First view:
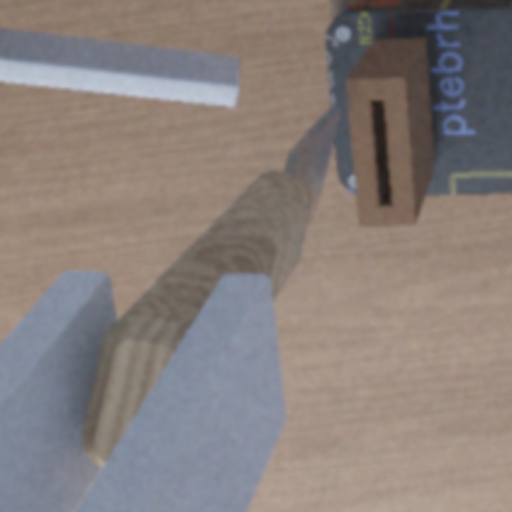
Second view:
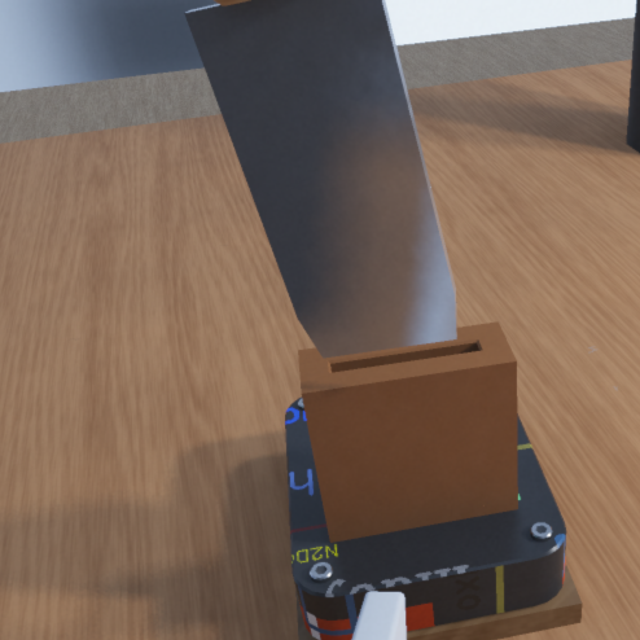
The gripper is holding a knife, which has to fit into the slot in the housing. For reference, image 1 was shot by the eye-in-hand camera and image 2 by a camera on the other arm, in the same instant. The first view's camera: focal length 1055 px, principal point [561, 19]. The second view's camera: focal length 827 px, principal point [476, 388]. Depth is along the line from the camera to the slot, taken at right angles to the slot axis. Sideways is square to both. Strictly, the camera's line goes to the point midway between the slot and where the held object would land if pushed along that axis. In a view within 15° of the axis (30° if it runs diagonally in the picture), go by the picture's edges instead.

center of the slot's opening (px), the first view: [381, 153]
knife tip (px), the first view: [328, 155]
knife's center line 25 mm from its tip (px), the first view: [308, 181]
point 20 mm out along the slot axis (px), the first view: [365, 187]
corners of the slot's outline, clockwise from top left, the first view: [370, 101], [383, 100], [391, 205], [379, 205]
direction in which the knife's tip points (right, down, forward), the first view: [-0.05, -0.09, 0.99]
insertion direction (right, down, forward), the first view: [0.01, -0.25, 0.97]
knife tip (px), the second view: [389, 347]
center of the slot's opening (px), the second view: [405, 355]
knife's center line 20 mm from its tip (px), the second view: [354, 233]
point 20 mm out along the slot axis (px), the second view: [395, 253]
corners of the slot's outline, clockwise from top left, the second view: [329, 361], [476, 340], [480, 349], [331, 371]
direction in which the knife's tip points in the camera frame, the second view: [0.20, 0.82, 0.54]
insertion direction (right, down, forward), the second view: [0.03, 0.81, 0.58]
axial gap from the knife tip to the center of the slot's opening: 9 mm
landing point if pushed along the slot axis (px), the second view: [394, 391]
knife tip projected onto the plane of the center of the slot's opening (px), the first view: [336, 141]
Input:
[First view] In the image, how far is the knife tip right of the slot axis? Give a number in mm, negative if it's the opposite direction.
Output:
-11
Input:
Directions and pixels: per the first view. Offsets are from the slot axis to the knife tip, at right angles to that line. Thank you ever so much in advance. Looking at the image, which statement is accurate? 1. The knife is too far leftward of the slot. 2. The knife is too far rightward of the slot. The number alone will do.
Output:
1
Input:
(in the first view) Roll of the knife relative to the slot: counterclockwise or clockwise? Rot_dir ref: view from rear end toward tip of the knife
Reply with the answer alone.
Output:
clockwise
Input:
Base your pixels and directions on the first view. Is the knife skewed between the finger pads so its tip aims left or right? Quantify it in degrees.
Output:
6 deg left
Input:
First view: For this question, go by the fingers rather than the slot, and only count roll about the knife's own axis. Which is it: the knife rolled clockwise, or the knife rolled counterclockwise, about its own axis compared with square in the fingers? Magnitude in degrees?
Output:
14 deg clockwise
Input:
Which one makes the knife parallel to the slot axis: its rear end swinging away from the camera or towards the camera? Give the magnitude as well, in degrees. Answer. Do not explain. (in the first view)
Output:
10 deg away
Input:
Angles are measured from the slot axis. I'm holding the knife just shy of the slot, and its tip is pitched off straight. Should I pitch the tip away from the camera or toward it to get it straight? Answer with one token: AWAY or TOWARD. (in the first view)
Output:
TOWARD
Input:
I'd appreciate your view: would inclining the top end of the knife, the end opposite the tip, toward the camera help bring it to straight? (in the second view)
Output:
Yes
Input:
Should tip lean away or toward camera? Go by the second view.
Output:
away
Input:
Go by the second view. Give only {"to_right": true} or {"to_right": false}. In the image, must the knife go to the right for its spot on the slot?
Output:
{"to_right": true}
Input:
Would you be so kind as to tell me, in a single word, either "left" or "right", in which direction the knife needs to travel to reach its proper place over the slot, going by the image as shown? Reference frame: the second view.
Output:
right
